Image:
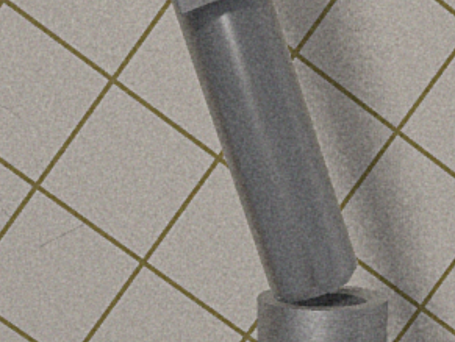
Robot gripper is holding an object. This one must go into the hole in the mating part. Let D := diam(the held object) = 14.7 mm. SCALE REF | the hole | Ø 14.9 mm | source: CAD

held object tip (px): (318,288)
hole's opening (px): (322,296)
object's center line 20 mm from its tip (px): (278,170)
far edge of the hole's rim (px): (322,288)
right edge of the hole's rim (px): (367,297)
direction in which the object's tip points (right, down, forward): [0.32, 0.93, 0.19]
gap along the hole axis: 2.3 mm
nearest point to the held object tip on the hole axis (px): (322,283)
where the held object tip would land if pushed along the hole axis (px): (318,302)
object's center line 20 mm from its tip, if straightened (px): (319,163)
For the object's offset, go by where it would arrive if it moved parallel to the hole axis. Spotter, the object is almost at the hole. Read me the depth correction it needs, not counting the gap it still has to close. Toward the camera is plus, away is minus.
-4.8 mm
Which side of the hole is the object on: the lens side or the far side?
the lens side
